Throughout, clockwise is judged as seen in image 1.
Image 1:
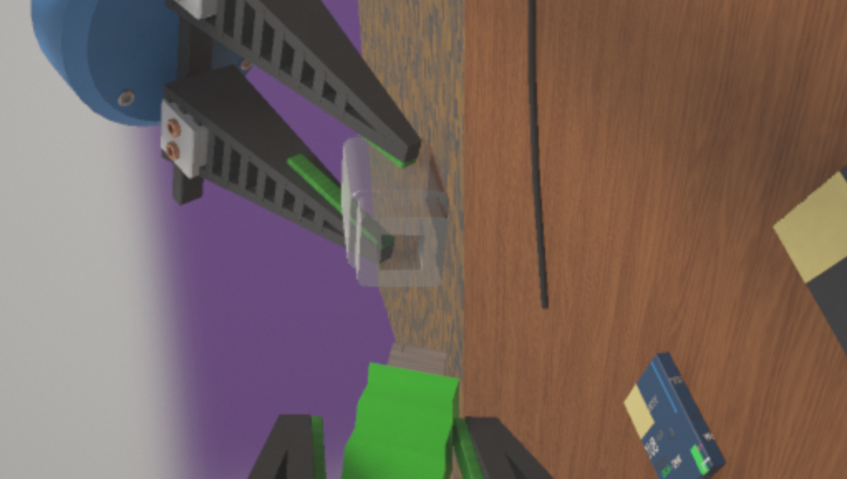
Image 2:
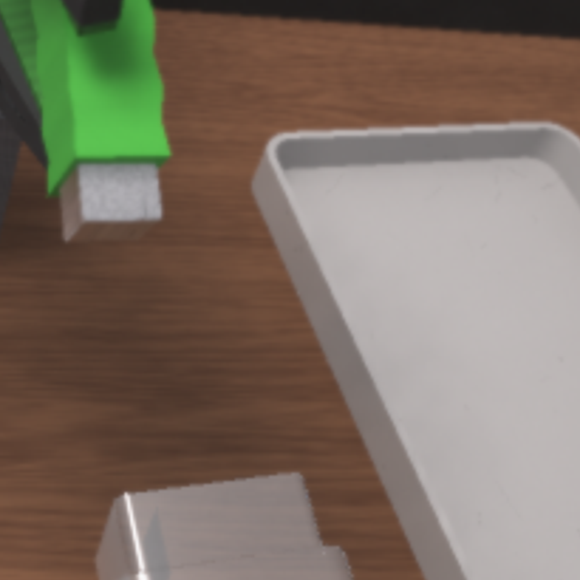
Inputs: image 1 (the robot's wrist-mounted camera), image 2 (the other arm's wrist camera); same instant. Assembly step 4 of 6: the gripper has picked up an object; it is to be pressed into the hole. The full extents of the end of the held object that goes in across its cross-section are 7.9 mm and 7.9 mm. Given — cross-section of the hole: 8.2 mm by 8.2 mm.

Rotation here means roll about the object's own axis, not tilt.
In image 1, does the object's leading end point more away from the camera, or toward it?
away
